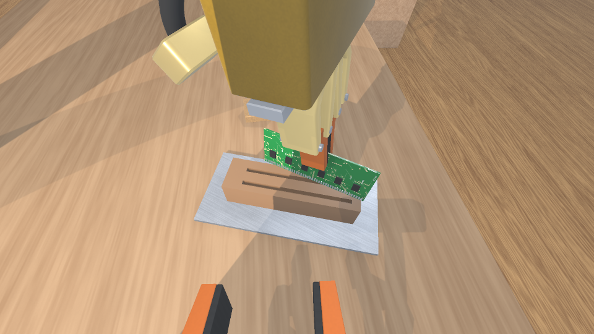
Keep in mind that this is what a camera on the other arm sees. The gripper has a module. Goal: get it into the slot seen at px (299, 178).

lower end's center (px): (312, 179)
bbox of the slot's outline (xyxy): [246, 167, 352, 190]
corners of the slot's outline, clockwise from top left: (247, 167), (352, 186), (352, 190), (246, 171)
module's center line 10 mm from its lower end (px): (314, 172)
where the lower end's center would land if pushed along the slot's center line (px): (312, 180)
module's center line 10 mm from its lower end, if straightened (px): (313, 173)
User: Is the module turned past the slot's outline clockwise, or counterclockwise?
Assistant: clockwise
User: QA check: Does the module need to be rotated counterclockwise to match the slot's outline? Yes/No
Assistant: Yes
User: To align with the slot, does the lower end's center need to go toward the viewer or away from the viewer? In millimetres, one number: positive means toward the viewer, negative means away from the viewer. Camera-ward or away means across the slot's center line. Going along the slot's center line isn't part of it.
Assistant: -0.2
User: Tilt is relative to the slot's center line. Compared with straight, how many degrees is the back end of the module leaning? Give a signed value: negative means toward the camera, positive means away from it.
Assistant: +2°
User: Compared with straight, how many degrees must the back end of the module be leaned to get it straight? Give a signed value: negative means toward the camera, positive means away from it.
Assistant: -2°
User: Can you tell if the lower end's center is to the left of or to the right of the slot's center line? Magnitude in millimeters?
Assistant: 10.9 mm right
